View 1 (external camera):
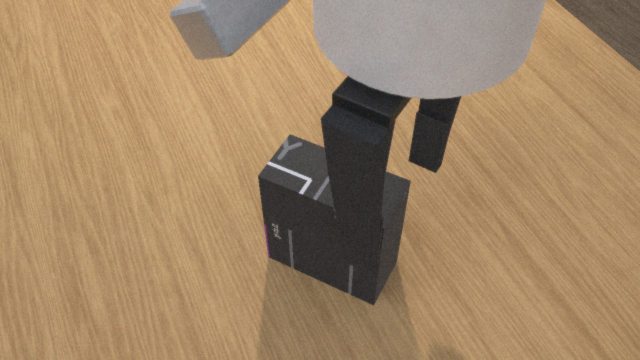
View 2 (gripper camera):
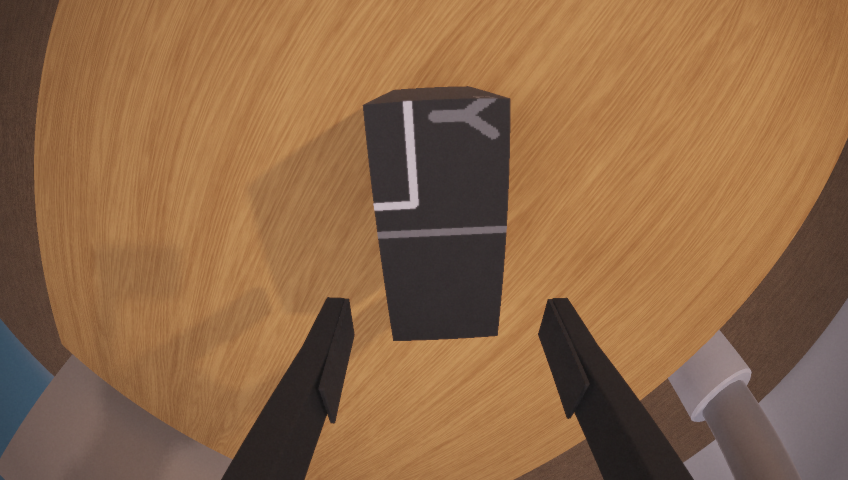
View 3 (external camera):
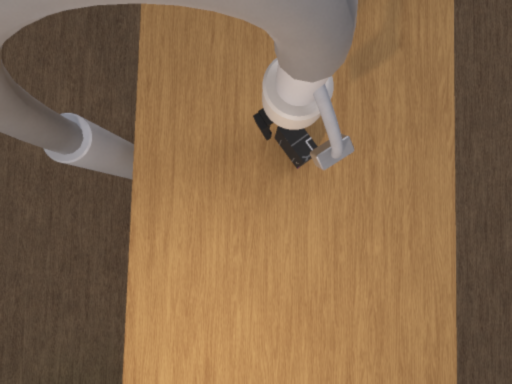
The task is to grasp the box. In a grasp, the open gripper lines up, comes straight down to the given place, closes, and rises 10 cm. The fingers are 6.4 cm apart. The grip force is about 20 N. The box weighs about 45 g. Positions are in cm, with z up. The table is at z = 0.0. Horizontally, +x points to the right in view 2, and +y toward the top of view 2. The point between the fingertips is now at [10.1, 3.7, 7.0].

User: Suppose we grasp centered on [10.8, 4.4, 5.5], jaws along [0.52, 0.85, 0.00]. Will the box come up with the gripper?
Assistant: No.
